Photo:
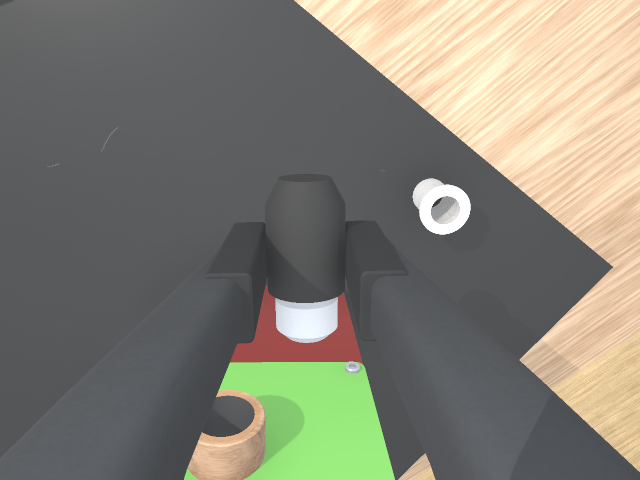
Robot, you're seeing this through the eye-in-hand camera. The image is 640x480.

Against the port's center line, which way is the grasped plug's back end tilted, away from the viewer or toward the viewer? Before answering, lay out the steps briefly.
If it were straight, the grasped plug would be seen about 58° from end-on
It's seen about 63° from end-on
Its back end leans 63 - 58 = 5° away from the viewer, so its tip points toward the viewer
Final answer: away

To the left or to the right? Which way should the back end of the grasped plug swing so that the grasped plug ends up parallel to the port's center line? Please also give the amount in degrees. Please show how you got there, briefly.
Tip at (307, 332)
30 mm back along its center line: (305, 233)
If it were straight, that would be at (311, 236)
The difference has a component of 4.6 px to the left
At about 3.67 px/mm, that's 4.6 / 3.67 = 1.3 mm
Its back end leans asin(1.3 / 30) = 2° that way, so its tip points to the right
Final answer: right, 2 degrees
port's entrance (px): (224, 415)
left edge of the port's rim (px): (194, 416)
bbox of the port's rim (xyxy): [194, 395, 254, 437]
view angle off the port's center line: 49 degrees
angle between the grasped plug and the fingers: 90 degrees
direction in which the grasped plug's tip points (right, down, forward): [0.01, 0.96, 0.28]

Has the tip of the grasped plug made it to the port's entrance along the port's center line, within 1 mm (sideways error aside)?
no
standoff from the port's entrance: 30.1 mm
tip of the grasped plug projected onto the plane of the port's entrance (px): (303, 415)
